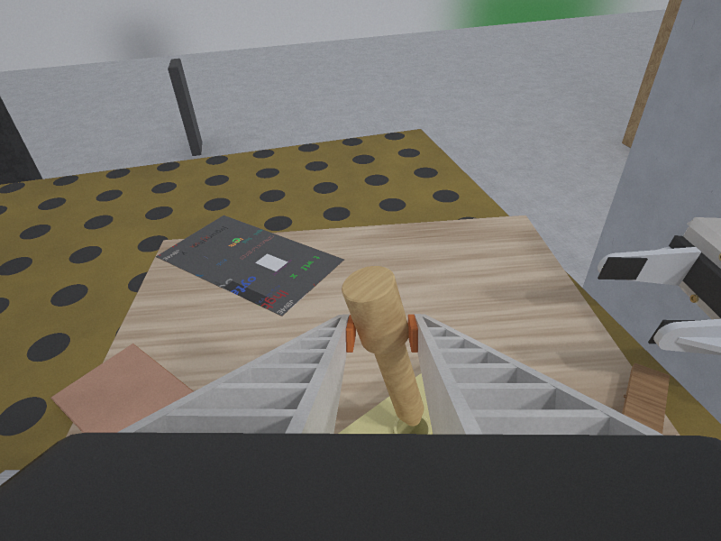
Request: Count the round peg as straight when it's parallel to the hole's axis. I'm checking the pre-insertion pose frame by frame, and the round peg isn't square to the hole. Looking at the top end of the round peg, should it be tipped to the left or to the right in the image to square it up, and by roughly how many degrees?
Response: To the right, about 12.8°

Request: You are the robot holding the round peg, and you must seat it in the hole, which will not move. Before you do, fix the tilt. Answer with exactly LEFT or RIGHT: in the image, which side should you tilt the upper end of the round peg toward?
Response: RIGHT

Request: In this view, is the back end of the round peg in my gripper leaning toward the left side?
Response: Yes
